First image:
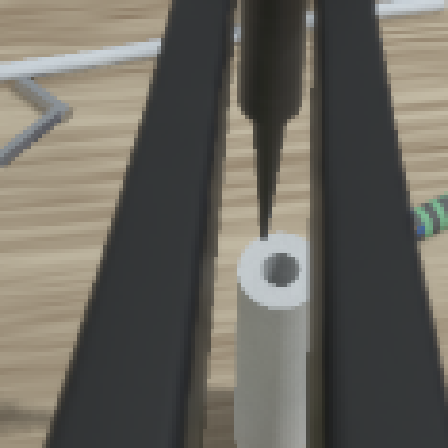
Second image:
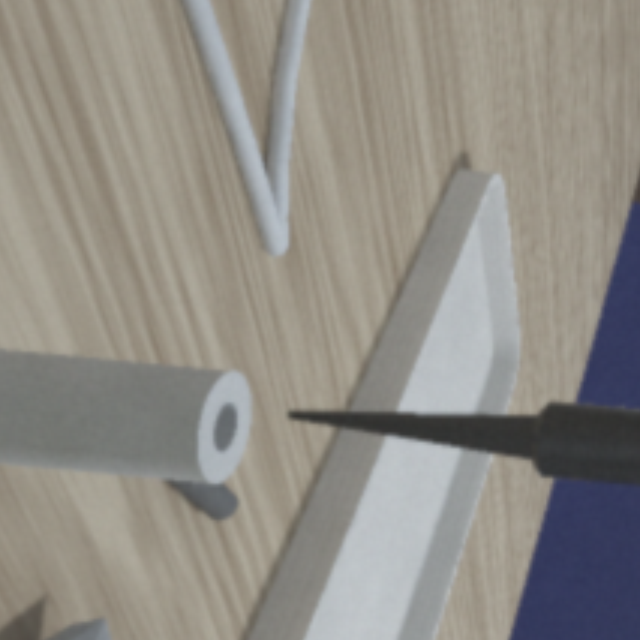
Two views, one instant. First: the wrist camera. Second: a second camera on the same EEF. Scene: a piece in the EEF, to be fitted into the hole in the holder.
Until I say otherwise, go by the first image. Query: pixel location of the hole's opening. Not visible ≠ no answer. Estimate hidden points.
(280, 269)
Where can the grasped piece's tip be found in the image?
(263, 237)
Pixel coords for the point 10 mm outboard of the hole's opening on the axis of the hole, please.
(282, 231)
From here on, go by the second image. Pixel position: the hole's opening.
(225, 427)
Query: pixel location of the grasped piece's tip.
(288, 414)
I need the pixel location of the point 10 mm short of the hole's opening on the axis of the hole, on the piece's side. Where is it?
(305, 434)
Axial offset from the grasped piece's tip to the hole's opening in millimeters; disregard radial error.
8 mm
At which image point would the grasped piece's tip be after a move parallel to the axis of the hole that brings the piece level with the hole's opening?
(222, 408)
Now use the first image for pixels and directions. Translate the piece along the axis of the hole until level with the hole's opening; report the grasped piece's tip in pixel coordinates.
(262, 269)
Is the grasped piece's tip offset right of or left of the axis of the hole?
Left
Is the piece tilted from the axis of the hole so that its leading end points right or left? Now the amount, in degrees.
0.0 degrees
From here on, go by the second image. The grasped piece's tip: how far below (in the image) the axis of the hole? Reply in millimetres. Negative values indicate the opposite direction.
-2
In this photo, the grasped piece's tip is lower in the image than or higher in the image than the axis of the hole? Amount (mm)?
2 mm higher
